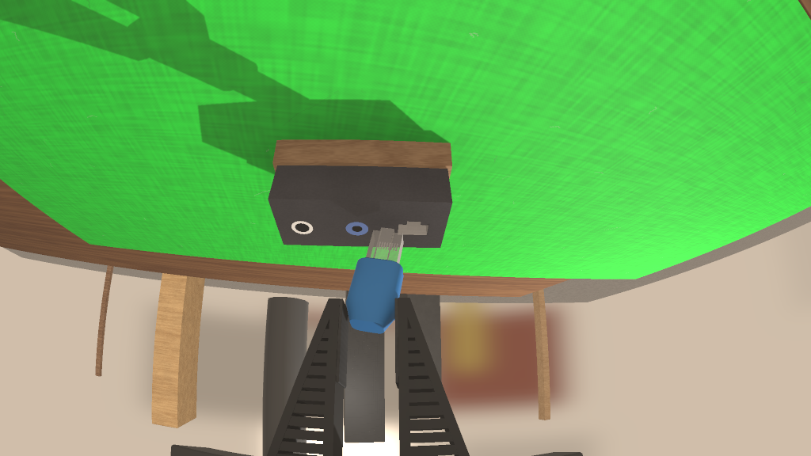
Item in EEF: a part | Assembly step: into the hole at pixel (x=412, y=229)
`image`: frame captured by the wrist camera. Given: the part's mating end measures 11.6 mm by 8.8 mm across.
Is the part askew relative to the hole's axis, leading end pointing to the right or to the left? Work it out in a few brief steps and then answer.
Leading end at [388, 236]
30 mm back along its center line: [372, 304]
If it were straight, that would be at [388, 307]
The difference has a component of 16.4 px to the left
At about 2.88 px/mm, that's 16.4 / 2.88 = 5.7 mm
Its tail end leans asin(5.7 / 30) = 11° that way, so its leading end points to the right
Final answer: right
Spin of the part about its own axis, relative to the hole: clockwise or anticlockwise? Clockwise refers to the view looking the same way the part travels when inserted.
anticlockwise
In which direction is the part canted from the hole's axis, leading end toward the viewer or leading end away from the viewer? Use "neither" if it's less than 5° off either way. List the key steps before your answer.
Leading end at [388, 236]
30 mm back along its center line: [372, 304]
If it were straight, that would be at [388, 307]
The difference has a component of 1.8 px toward the viewer
At about 1.17 px/mm, that's 1.8 / 1.17 = 1.5 mm
Its tail end leans asin(1.5 / 30) = 3° that way, so its leading end points away from the viewer
Final answer: neither
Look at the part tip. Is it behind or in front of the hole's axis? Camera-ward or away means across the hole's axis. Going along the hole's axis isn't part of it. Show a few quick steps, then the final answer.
Leading end at [388, 236], hole at [412, 229]
Gap along the axis ≈ 6.6 mm
Pushed straight in, it lands at [388, 223]
Its miss has a component of 7.3 px toward the viewer
Scale that way ≈ 1.45 px/mm
Offset = 7.3 / 1.45 = 5.0 mm
Final answer: in front
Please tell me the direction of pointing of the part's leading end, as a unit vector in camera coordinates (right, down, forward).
[0.16, -0.77, 0.62]
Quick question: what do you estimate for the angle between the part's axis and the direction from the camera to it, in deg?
54°
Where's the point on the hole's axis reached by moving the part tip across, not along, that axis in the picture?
[413, 243]
